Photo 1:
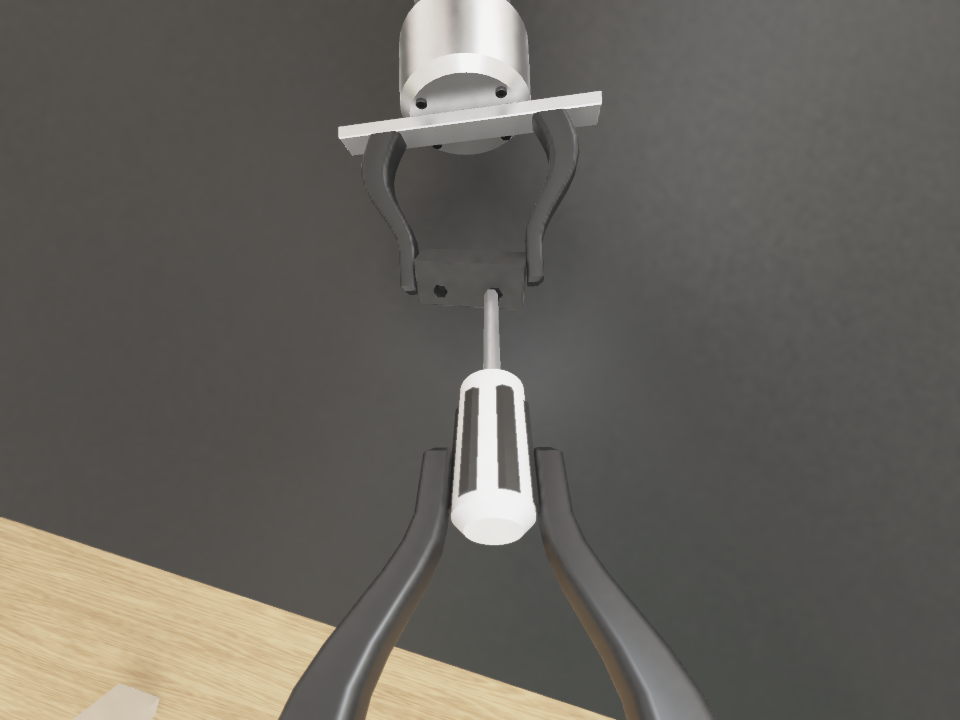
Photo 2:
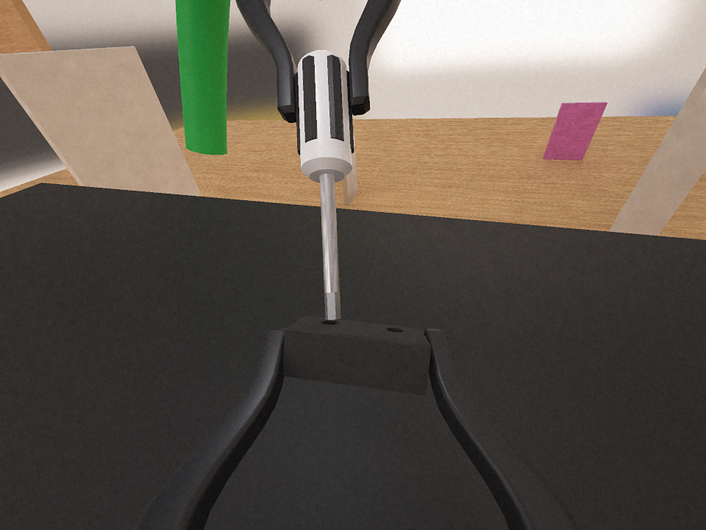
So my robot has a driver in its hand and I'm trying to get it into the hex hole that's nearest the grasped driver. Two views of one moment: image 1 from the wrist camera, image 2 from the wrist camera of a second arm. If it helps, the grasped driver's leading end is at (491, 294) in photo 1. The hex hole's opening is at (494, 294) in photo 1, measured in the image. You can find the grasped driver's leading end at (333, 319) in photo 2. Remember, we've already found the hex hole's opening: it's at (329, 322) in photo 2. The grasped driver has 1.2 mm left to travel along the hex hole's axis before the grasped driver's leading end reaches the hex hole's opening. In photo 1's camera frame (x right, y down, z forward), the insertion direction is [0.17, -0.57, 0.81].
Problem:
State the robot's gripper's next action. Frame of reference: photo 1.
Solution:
Swing the driver's back end 10 degrees to the left and 4 degrees nearer to the camera, pivoting on its leading end. Shift the driver 1.6 mm to the right. Then push it straight in.
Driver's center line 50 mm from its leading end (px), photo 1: (491, 376)
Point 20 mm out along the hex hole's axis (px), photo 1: (487, 316)
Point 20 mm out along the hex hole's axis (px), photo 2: (333, 268)
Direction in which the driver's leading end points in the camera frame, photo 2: [0.05, 0.99, -0.09]
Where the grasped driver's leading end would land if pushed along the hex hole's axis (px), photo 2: (332, 323)
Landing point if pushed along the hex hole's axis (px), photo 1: (491, 292)
